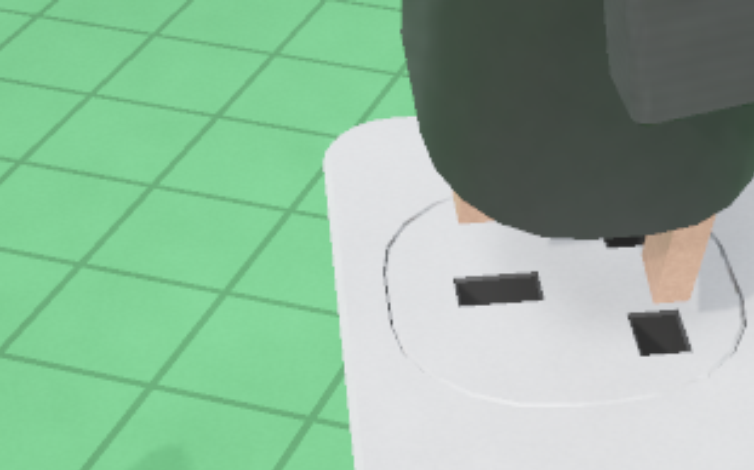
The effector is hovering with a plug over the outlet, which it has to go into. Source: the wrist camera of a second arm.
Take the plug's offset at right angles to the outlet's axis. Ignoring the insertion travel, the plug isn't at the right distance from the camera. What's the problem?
It's too close to the camera.
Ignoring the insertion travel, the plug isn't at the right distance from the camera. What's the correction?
Move it farther from the camera.
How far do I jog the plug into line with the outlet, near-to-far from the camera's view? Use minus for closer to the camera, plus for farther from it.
+5.0 mm
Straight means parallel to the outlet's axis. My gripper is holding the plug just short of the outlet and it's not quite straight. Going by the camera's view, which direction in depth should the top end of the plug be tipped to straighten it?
Away from the camera
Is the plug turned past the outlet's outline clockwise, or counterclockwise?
counterclockwise
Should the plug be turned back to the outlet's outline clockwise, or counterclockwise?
clockwise
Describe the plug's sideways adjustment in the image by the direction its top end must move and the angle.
Left, 6°
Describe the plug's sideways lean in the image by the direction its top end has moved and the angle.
Right, 6°
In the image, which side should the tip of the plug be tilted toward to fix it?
Right
